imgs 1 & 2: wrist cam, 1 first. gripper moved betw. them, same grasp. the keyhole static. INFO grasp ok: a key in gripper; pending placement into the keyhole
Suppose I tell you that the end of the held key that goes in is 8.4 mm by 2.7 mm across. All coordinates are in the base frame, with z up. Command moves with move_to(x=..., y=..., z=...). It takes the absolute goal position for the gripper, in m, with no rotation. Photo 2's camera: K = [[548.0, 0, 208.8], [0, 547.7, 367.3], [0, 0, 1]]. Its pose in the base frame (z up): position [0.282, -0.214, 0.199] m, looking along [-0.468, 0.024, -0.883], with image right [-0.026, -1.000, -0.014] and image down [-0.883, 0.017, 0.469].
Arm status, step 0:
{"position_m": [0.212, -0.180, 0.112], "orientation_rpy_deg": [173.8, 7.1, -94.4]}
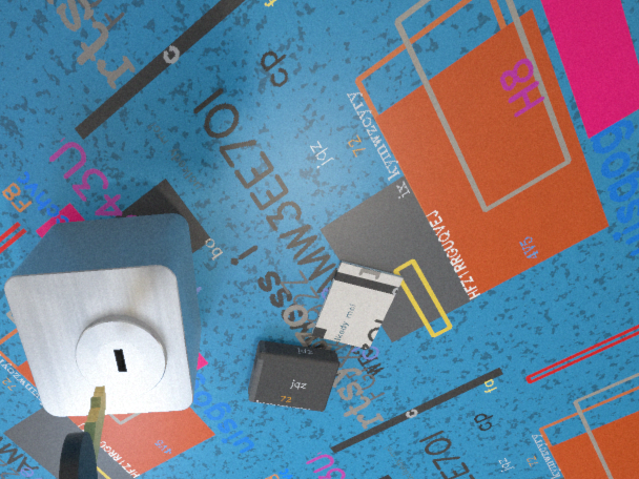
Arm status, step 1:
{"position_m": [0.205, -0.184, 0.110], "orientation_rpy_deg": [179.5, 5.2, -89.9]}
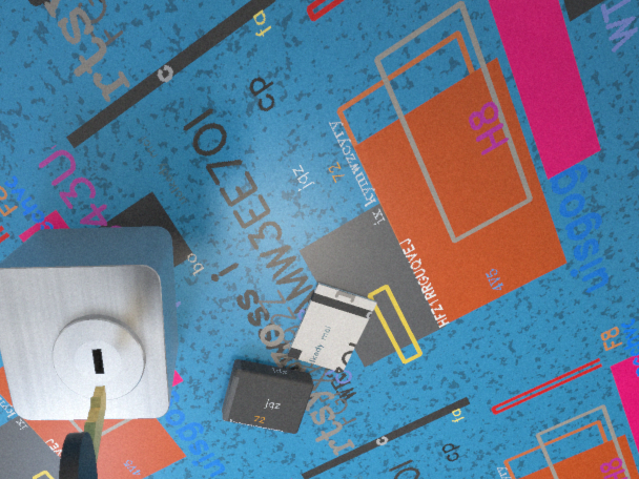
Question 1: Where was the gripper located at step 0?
[0.212, -0.180, 0.112]

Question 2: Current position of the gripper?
[0.205, -0.184, 0.110]
